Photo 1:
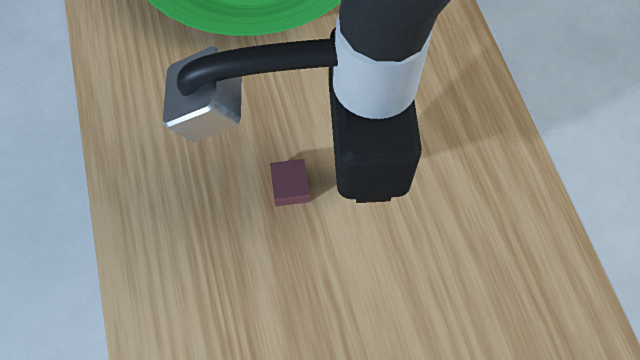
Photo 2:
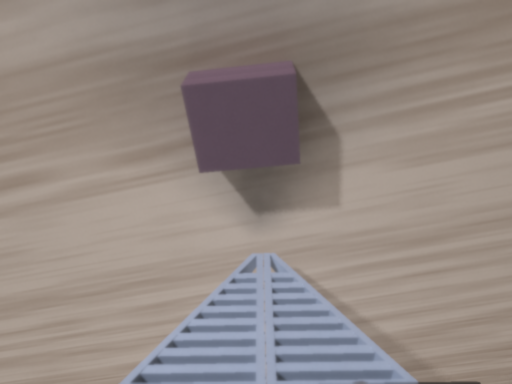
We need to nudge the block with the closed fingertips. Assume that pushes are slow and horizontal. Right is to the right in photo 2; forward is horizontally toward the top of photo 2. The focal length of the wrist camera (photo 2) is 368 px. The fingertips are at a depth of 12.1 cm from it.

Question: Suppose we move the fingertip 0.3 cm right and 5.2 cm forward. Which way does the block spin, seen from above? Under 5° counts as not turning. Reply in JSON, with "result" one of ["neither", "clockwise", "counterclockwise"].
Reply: {"result": "counterclockwise"}

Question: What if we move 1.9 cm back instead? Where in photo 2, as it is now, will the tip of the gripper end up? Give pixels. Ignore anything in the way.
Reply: (262, 298)

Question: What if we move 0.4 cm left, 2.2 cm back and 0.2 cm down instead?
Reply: (251, 299)

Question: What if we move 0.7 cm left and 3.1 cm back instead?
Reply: (242, 320)

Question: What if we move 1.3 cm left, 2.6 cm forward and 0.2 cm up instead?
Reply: (217, 194)
